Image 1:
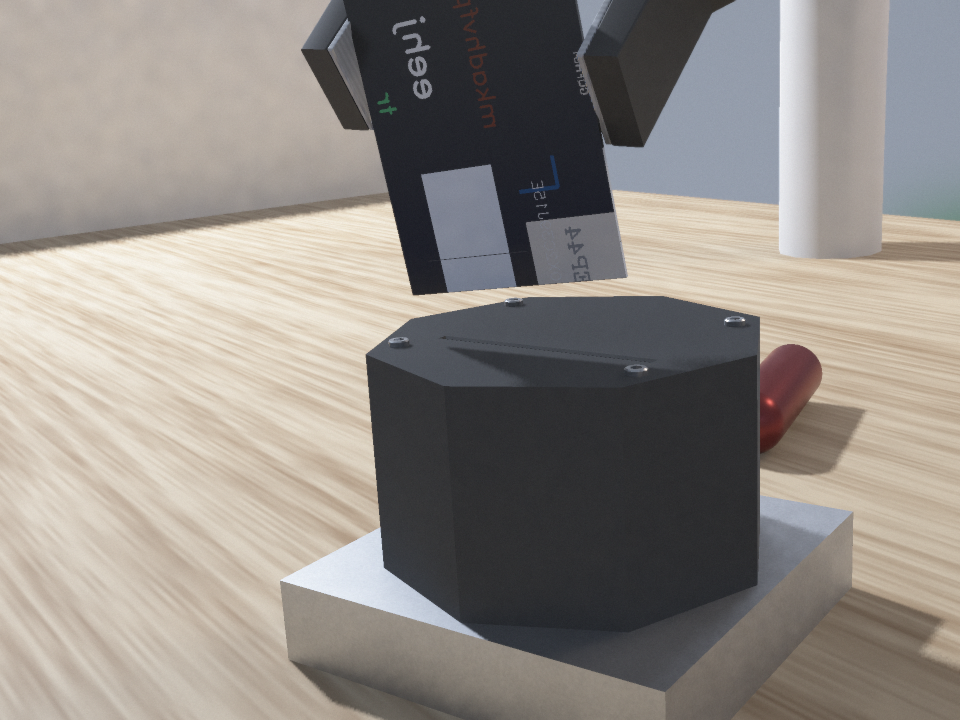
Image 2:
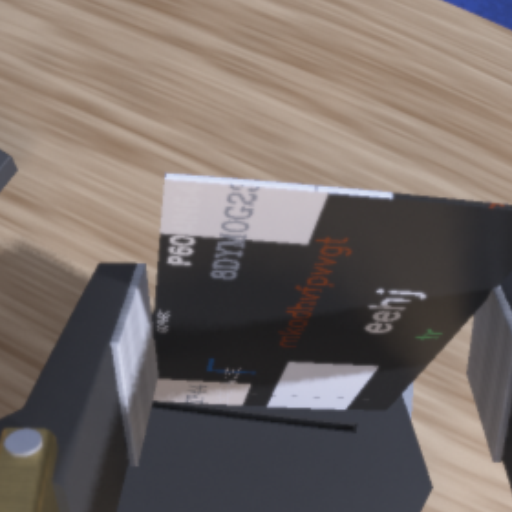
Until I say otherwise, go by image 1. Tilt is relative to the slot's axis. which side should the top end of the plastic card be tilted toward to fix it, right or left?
right

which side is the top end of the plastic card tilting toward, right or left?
left

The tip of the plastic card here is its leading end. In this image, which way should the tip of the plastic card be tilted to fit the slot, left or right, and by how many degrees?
Left, 9 degrees

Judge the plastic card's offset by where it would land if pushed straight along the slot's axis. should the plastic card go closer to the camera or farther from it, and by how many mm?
closer to the camera, 3 mm

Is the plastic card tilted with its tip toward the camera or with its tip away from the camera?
It's tilted 2° with its tip away from the camera.

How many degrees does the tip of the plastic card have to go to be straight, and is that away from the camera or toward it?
2°, toward the camera

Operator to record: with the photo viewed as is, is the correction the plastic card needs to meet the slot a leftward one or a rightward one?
Rightward

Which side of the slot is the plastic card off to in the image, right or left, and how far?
Left, 5 mm

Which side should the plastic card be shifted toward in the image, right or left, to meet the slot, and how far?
Right, 5 mm
